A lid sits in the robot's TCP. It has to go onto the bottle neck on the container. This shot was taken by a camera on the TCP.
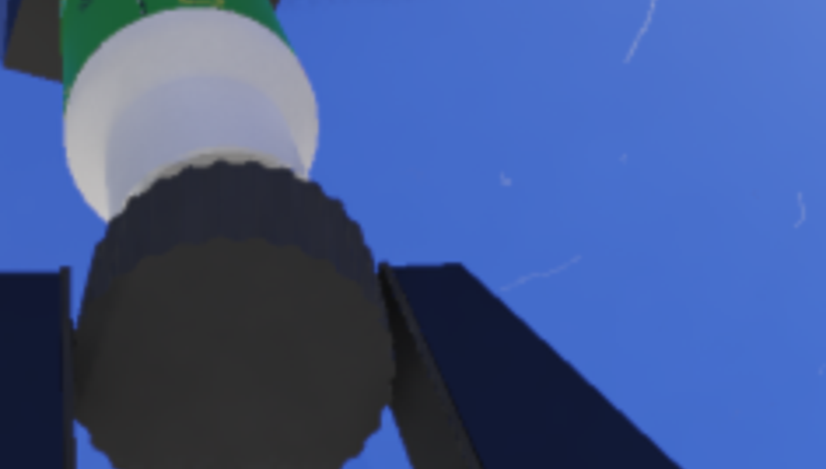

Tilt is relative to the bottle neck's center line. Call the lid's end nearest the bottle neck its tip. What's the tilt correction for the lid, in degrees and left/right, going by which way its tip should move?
7° left
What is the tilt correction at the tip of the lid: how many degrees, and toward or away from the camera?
7° toward the camera
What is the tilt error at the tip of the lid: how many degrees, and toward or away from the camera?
7° away from the camera
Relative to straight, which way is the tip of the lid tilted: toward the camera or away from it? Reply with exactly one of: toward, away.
away
